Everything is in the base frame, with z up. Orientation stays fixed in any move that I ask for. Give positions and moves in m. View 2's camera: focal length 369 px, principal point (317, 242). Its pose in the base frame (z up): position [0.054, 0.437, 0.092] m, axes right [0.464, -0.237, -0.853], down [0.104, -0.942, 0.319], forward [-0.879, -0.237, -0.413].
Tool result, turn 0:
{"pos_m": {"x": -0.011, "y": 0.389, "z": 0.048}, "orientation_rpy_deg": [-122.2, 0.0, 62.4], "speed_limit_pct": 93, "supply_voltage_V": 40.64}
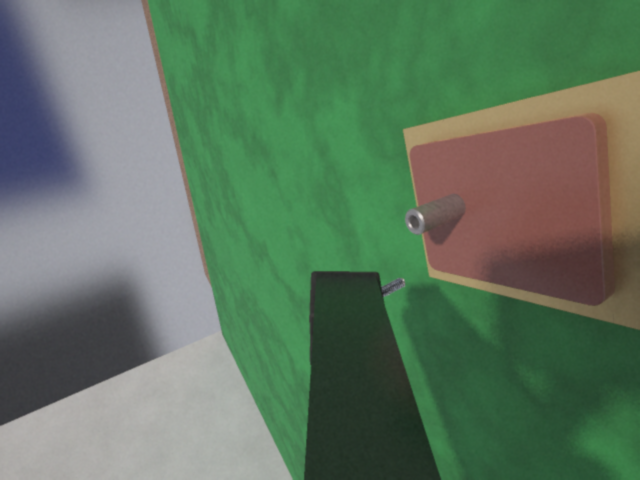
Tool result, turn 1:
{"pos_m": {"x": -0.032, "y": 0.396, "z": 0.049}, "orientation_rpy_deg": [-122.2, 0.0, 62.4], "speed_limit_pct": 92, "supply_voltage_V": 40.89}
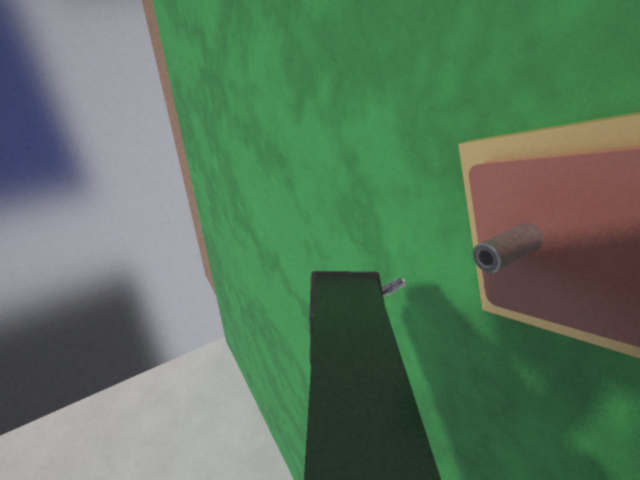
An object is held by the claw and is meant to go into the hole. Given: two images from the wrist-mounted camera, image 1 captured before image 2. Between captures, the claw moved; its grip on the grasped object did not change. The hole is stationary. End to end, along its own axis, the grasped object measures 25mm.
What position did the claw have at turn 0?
{"x": -0.011, "y": 0.389, "z": 0.048}
